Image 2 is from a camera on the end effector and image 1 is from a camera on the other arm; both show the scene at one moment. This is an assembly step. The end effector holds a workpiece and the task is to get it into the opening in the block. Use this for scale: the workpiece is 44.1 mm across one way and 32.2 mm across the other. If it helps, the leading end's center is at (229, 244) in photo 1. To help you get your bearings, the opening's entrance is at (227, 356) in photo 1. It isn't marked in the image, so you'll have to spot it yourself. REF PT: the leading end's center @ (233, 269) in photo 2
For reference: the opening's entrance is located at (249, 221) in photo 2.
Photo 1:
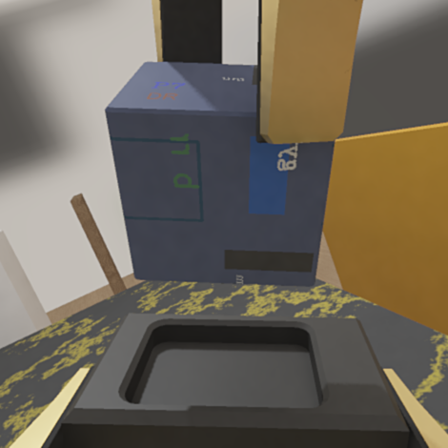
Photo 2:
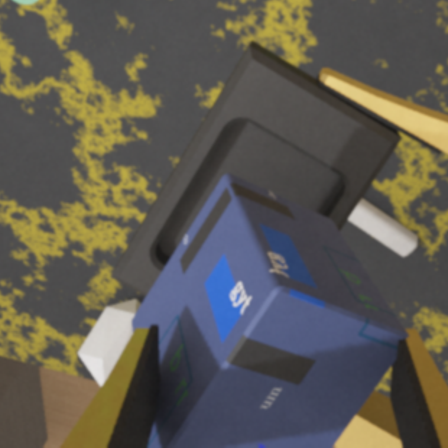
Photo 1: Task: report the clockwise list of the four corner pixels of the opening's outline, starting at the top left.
(154, 320), (308, 323), (326, 404), (119, 399)

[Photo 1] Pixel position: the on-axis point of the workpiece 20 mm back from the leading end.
(228, 179)

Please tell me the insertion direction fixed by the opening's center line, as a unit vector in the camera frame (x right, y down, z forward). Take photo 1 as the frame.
[-0.02, 0.96, 0.28]

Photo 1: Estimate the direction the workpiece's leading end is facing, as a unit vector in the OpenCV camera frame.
[-0.02, 0.82, 0.57]

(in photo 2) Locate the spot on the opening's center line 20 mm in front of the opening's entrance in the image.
(245, 251)

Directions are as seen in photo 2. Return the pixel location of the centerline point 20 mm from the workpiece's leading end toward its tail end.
(253, 323)

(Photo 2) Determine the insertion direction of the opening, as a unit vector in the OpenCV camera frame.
[-0.02, -0.21, 0.98]

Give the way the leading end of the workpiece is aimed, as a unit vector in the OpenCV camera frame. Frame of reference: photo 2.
[-0.30, -0.36, 0.89]

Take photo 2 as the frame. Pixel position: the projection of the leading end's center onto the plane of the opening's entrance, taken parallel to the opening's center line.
(241, 217)

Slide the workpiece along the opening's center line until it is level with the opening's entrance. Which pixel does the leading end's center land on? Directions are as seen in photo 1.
(228, 350)

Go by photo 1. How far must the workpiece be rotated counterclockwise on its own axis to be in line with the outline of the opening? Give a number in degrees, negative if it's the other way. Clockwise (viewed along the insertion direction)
0.8

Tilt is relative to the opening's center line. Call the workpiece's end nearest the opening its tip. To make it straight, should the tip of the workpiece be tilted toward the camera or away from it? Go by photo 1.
The tip should be tilted 18.6° toward the camera.

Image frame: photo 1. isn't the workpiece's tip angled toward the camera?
no

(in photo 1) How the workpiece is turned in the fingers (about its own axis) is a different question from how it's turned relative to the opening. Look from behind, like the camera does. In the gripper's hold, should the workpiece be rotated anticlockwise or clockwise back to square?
It should be rotated anticlockwise by 32.9 degrees.

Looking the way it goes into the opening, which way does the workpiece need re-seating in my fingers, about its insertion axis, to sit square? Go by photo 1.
Counterclockwise

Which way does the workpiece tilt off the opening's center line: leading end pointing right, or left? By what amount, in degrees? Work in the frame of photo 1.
0.6 degrees right

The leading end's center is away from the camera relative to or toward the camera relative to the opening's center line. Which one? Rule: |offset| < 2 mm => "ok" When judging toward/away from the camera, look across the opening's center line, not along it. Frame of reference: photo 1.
away

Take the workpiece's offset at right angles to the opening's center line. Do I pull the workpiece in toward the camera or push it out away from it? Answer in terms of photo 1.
Pull it in toward the camera, 3 mm.

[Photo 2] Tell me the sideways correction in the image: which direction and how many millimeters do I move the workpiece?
Right, 2 mm

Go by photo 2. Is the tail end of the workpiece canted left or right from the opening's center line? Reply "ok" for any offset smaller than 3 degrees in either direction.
right

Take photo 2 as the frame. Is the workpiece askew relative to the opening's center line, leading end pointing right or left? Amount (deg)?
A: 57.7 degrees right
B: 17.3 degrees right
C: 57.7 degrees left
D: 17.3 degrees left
D
